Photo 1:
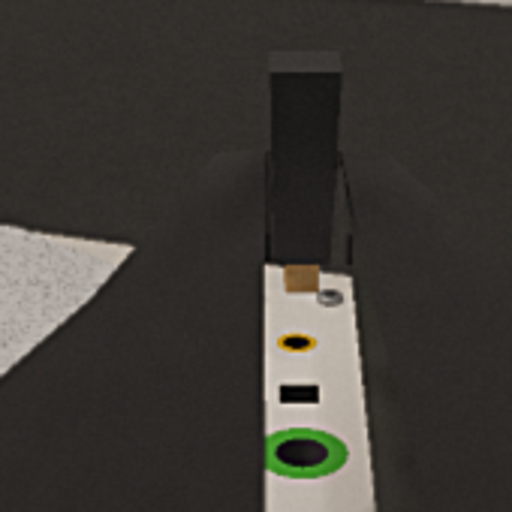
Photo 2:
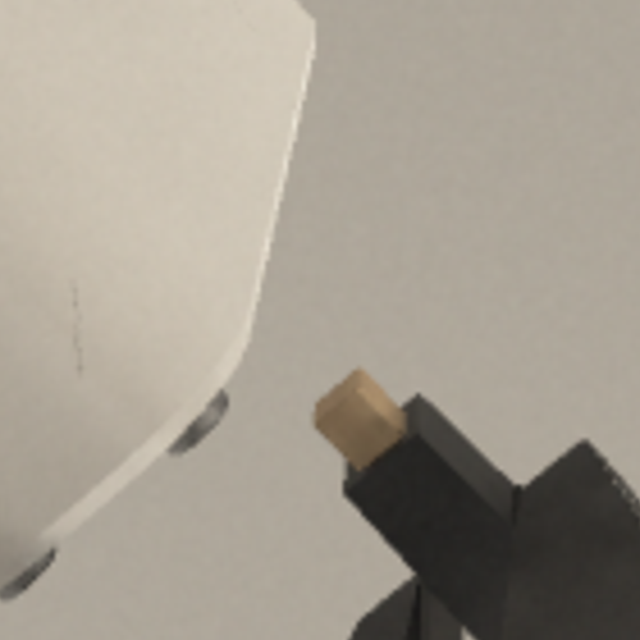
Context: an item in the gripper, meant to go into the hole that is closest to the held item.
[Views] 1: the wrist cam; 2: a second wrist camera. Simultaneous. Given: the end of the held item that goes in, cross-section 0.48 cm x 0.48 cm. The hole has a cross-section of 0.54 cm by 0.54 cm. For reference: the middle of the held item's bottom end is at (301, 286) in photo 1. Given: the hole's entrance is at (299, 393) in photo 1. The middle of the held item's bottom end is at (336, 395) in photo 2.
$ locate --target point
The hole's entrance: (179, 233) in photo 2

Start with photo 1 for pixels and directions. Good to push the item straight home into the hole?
Yes. It's lined up and straight, so slide it straight in.
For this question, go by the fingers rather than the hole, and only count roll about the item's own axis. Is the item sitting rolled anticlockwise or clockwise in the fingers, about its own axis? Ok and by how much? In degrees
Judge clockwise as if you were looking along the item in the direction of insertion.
Can't tell exactly from this view: probably between 21° clockwise and 20° anticlockwise. A closer look or another angle would help.
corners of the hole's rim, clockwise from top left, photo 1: (279, 384), (317, 384), (319, 403), (280, 403)
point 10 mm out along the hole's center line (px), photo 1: (300, 329)
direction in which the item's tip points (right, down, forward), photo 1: [-0.01, 0.96, 0.29]
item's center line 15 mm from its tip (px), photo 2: (469, 532)
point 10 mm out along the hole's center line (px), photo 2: (274, 331)
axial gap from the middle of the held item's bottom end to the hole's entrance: 16.7 mm
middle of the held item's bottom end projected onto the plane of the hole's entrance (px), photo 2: (179, 233)
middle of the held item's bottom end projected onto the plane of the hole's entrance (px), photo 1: (299, 393)
